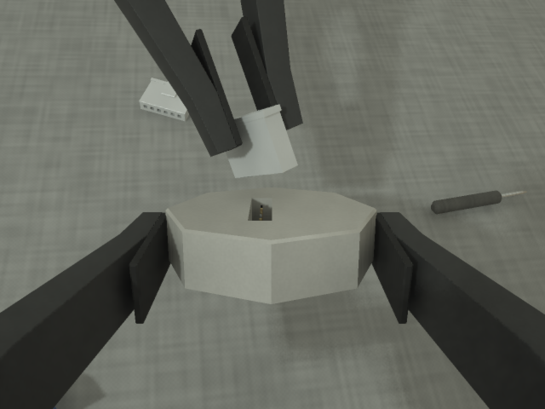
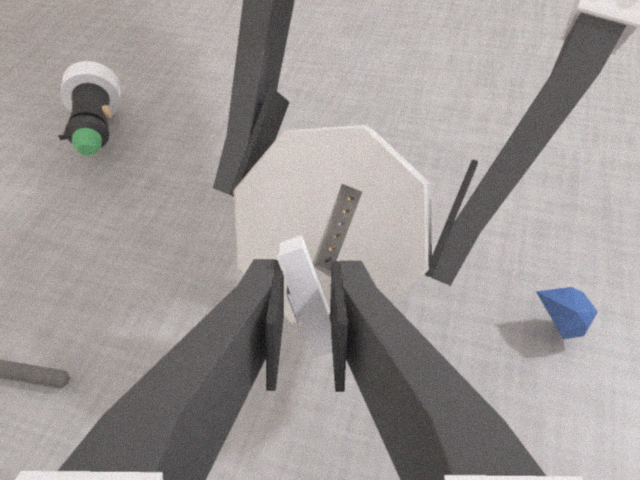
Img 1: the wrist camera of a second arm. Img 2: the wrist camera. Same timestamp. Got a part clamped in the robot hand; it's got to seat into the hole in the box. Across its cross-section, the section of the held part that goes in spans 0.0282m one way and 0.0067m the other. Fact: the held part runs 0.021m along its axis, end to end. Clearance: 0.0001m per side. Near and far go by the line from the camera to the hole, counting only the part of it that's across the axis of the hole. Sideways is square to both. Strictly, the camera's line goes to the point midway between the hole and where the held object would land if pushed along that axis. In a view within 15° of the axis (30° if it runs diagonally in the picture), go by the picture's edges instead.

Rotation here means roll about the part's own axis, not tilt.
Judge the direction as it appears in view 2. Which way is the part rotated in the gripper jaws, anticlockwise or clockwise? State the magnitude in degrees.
20.6° anticlockwise
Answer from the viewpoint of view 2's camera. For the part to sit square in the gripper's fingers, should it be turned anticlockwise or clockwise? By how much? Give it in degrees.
20.6° clockwise
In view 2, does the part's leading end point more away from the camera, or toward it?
away
